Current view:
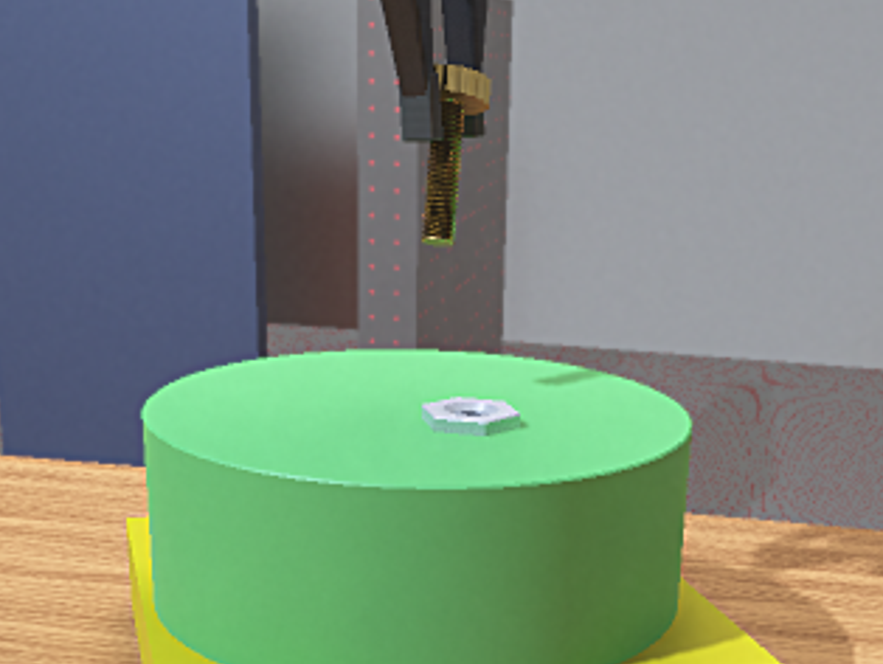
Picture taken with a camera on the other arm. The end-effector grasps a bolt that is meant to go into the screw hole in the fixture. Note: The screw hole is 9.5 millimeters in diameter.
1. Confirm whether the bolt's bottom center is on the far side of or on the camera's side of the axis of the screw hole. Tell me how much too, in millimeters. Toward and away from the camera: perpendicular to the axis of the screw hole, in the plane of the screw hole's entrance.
Hard to tell from this view: somewhere between 21.0 mm to the far side and 33.0 mm to the far side. I'd look again from closer, or from another side.
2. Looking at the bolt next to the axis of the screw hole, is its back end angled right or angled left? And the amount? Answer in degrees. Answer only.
Right, 3°
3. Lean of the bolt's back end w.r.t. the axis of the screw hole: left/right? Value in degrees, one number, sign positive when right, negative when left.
3
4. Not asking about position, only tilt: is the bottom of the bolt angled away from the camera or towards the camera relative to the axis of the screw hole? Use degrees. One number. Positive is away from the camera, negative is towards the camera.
-19
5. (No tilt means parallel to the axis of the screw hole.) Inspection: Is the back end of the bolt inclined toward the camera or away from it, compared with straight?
The back end is inclined 19° away from the camera.
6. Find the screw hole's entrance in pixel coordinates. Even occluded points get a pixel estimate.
(471, 408)
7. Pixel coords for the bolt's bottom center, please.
(438, 243)
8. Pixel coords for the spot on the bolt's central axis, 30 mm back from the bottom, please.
(447, 116)
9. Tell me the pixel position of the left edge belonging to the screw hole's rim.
(450, 408)
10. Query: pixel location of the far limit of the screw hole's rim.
(470, 403)
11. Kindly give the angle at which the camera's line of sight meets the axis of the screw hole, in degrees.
76°
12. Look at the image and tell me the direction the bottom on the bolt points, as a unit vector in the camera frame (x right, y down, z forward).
[-0.08, 1.00, 0.02]
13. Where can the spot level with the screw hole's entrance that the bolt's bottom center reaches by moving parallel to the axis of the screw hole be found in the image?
(436, 382)
